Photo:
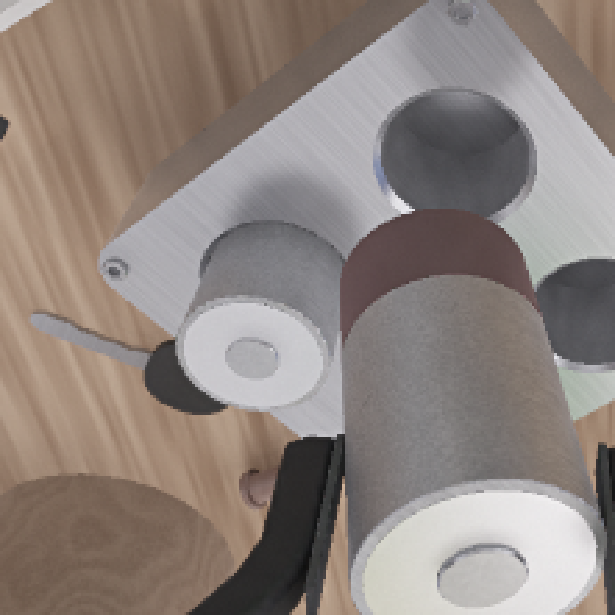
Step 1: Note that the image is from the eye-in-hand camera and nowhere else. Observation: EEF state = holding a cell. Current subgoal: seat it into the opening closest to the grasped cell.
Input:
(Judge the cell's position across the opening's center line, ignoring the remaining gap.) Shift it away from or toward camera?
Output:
Away
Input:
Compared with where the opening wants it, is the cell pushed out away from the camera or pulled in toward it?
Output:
Pulled in
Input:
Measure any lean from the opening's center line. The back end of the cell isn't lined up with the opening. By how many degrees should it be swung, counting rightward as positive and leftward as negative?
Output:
-9°
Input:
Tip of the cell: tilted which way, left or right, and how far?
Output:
9° to the left
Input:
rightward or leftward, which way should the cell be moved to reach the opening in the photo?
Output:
rightward
